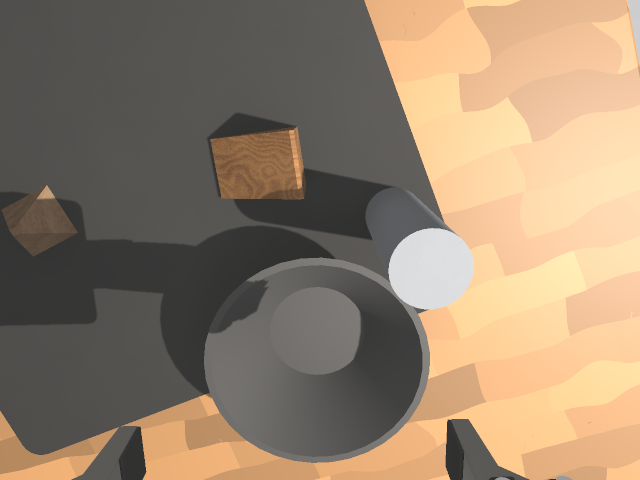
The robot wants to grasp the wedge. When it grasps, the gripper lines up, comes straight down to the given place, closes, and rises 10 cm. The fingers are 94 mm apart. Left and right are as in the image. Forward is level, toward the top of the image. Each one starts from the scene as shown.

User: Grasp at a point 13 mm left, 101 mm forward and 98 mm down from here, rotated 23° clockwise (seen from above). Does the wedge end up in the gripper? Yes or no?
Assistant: No

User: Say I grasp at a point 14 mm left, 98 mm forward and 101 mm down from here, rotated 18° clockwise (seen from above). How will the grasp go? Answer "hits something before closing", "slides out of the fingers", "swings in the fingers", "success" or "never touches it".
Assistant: slides out of the fingers

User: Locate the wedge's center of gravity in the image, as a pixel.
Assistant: (268, 163)

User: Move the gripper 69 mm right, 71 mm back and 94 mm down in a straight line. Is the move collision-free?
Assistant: No

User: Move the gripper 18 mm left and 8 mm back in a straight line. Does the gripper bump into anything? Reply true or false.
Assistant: false

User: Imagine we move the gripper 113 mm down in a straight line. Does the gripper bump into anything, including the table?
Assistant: Yes

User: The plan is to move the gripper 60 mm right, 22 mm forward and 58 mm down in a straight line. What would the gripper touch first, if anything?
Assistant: Nothing
